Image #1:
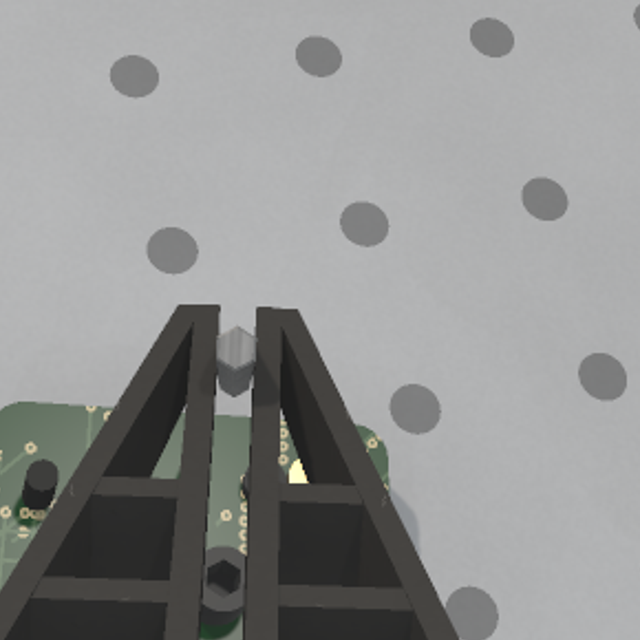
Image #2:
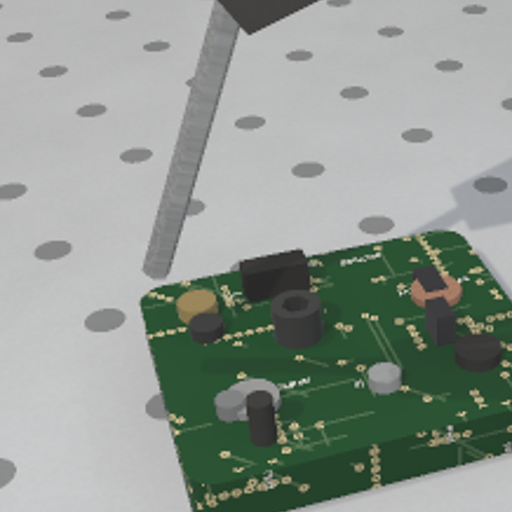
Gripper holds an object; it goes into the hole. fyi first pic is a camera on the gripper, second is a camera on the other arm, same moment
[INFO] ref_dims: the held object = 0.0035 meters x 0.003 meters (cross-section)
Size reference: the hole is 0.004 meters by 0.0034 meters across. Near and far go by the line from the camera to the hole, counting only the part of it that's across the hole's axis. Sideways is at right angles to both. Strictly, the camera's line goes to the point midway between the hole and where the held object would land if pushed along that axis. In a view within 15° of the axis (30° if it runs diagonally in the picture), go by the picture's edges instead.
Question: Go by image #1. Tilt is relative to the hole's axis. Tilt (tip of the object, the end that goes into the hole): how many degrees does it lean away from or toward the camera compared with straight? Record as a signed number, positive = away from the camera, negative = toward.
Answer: 22°
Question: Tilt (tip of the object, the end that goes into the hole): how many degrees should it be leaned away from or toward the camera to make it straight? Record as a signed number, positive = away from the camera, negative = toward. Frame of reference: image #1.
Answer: -22°
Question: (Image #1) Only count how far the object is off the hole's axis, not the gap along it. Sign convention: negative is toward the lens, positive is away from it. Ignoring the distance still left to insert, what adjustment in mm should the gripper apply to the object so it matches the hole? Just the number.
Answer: -15.6
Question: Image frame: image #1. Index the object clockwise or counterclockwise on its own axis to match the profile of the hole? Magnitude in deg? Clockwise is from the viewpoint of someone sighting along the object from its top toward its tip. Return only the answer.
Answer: 0 degrees
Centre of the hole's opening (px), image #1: [223, 578]
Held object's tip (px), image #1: [234, 380]
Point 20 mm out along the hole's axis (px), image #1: [257, 514]
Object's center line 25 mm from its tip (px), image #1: [235, 368]
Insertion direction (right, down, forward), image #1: [-0.22, 0.54, 0.81]
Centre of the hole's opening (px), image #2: [295, 303]
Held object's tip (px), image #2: [155, 272]
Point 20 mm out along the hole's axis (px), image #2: [281, 172]
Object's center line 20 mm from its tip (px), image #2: [192, 138]
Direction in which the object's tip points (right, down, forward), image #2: [-0.35, 0.74, 0.57]
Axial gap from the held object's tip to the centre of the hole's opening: 9.8 mm
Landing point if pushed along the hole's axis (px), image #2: [167, 335]
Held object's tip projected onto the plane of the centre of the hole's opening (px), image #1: [219, 415]
